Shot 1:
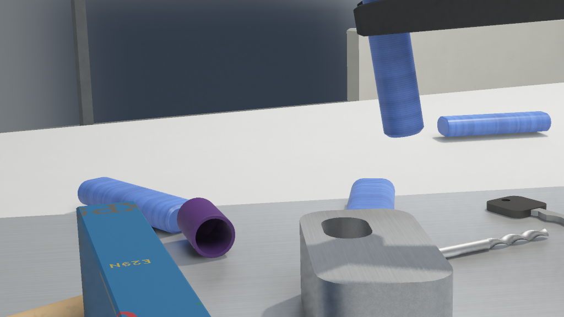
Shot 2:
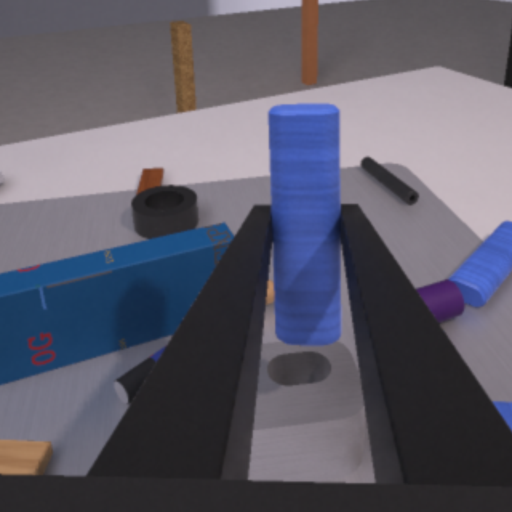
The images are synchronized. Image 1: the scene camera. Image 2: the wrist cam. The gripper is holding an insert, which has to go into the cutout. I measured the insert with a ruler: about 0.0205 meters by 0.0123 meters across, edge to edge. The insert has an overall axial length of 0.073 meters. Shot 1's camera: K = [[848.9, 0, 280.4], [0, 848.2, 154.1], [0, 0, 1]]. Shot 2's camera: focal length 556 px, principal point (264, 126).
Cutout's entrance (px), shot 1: (346, 227)
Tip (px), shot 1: (404, 130)
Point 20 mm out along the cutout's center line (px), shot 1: (345, 165)
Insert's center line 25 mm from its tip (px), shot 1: (391, 51)
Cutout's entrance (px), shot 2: (299, 367)
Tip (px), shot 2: (308, 336)
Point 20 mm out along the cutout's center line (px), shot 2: (299, 323)
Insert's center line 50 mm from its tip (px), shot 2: (305, 182)
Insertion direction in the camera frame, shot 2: [0.02, 0.93, 0.36]
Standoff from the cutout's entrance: 31 mm
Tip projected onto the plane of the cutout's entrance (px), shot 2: (307, 409)
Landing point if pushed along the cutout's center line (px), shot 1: (403, 225)
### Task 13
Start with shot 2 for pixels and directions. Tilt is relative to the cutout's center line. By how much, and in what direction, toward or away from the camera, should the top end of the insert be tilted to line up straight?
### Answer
9° toward the camera
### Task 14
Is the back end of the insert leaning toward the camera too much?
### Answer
No
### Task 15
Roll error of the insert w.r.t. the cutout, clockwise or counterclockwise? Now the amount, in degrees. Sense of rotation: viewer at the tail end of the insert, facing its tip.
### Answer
Clockwise, 11°
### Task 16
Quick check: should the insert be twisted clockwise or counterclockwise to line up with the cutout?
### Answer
counterclockwise
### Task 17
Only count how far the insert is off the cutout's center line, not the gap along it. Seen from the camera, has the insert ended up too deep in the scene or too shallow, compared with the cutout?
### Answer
Too shallow
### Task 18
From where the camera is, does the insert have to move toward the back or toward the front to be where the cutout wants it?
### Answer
back
